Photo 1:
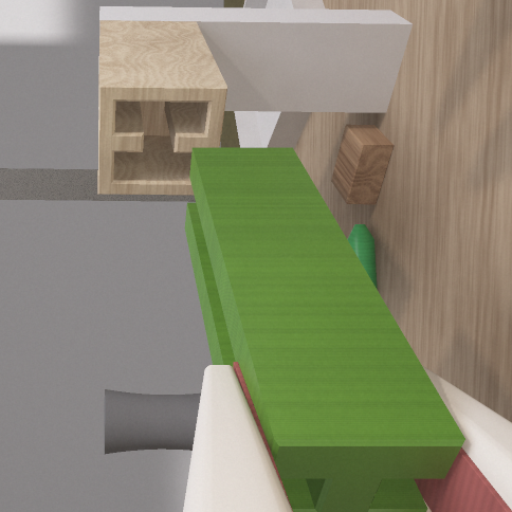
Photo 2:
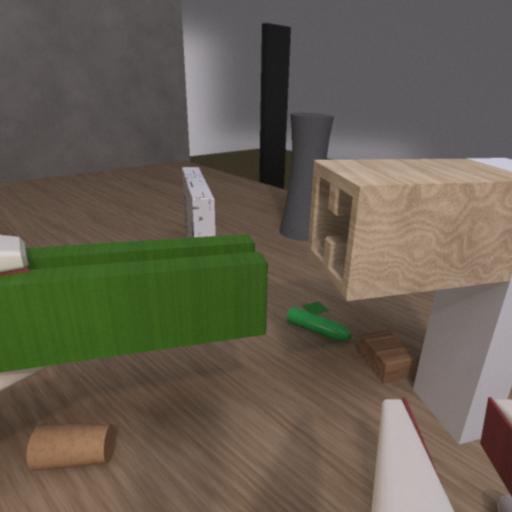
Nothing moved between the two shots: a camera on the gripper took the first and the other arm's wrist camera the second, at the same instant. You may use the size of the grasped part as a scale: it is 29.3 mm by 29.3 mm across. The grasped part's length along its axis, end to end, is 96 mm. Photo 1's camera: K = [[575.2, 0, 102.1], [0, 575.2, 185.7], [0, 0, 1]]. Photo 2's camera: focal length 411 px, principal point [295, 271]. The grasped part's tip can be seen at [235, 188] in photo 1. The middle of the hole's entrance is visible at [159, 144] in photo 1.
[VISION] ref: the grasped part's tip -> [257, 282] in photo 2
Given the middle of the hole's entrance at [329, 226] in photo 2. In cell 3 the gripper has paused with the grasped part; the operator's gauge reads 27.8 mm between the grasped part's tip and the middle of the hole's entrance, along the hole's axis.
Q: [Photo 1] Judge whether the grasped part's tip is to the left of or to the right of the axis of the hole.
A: Right
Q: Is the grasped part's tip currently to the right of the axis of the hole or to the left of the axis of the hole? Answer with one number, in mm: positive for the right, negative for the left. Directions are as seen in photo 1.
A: +20.0
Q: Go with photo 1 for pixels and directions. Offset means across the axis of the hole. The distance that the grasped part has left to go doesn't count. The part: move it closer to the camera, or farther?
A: Closer
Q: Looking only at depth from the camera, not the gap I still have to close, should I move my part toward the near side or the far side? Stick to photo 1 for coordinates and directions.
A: Toward the near side.
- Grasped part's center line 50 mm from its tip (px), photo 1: [277, 302]
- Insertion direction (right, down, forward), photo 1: [0.00, -0.53, 0.85]
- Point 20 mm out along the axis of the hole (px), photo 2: [279, 229]
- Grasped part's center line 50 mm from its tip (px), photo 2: [118, 296]
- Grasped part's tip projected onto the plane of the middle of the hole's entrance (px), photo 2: [324, 275]
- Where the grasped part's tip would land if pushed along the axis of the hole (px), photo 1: [220, 145]
